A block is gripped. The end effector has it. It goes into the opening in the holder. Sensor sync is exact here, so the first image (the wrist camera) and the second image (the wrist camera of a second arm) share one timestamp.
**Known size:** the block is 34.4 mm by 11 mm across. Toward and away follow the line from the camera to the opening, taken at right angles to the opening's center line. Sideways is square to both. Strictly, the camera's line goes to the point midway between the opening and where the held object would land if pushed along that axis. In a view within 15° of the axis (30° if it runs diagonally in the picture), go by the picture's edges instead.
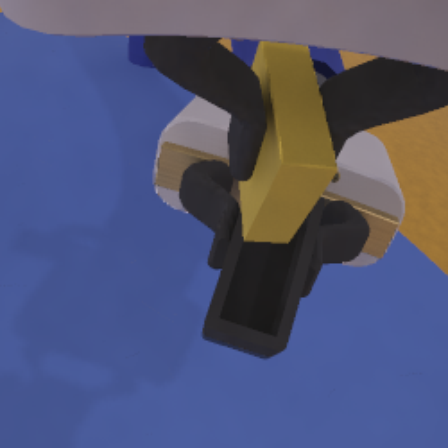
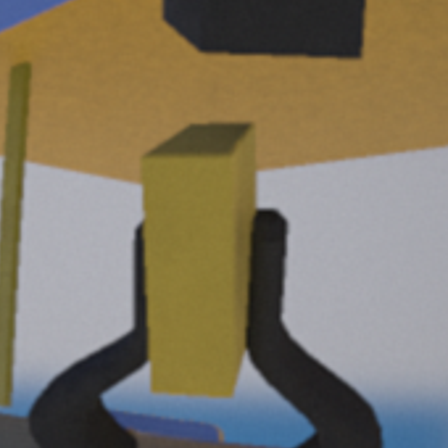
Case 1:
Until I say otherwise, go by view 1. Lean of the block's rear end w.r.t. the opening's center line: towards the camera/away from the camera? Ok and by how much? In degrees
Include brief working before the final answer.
If it were straight, the block would be seen about 28° from end-on
It's seen about 37° from end-on
Its rear end leans 37 - 28 = 9° away from the camera, so its leading end points towards the camera
So: away, 9°

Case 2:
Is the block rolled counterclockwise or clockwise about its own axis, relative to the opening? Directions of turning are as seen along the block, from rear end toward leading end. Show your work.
Across its leading end, its midline runs from [238, 180] to [280, 183]
Matched to the opening, that would run from [239, 174] to [280, 188]
So it's rolled about 19° counterclockwise
So: counterclockwise

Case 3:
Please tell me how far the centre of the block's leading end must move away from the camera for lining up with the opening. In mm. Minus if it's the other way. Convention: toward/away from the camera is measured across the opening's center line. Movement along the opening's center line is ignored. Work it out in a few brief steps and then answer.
View 1: leading end at [259, 181], opening at [268, 258]
View 2: leading end at [206, 136], opening at [246, 34]
Let g be the gap along the axis, d the offset away from view 1's camera, and s the offset to the right in view 1
s ≈ -9.9 mm
In view 1 it looks 15.9 mm out along the axis: 0.34 g + 0.93 d + 0.11 s = 15.9
In view 2 it looks 14.6 mm out along the axis: 0.99 g + 0.11 d - 0.04 s = 14.6
Solving: g = 12.8 mm, d = 13.6 mm
So: -13.6

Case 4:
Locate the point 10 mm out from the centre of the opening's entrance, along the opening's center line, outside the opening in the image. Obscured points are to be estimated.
[275, 246]

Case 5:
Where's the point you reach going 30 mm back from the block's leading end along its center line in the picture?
[294, 102]

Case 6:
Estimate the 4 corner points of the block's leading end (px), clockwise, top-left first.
[233, 127], [272, 130], [287, 243], [243, 241]

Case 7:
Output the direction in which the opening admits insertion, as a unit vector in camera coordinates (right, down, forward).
[0.05, 0.20, 0.98]

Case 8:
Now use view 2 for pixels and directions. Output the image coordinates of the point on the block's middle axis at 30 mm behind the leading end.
[211, 333]

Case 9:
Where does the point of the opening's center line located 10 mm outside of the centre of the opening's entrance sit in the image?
[243, 95]

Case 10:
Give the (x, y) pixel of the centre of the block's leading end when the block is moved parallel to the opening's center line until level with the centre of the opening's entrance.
[210, 45]

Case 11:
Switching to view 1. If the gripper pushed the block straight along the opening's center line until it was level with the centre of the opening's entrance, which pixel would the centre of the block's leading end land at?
[253, 202]

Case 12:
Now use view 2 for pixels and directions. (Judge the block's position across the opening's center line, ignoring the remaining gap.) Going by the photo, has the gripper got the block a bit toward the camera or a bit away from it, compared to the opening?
A bit toward the camera, 15.9 mm.
